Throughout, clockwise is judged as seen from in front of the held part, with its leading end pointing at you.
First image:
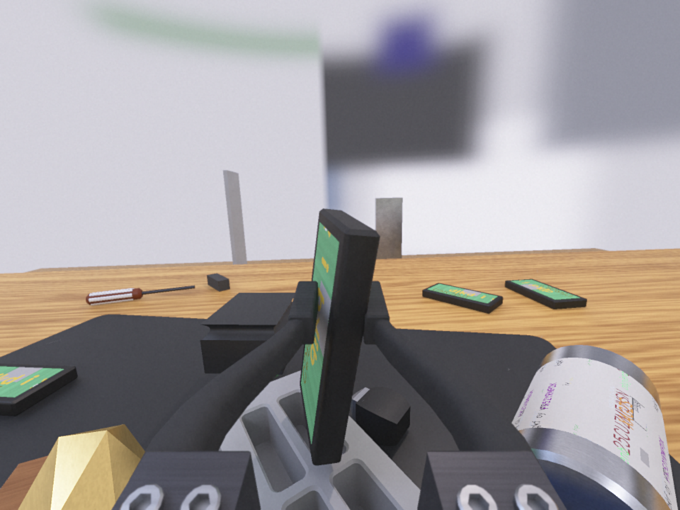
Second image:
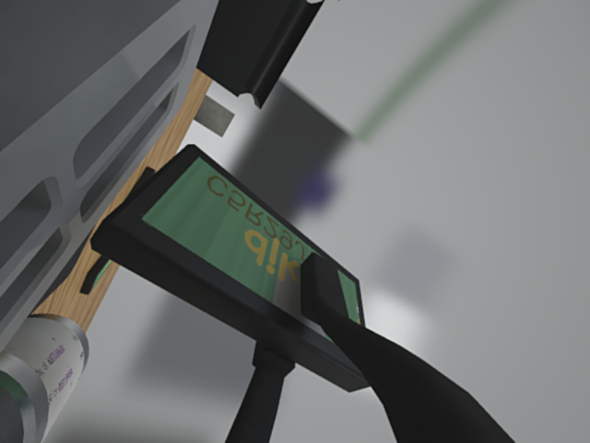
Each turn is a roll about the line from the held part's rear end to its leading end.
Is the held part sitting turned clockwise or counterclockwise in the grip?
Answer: Clockwise
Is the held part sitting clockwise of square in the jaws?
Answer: Yes
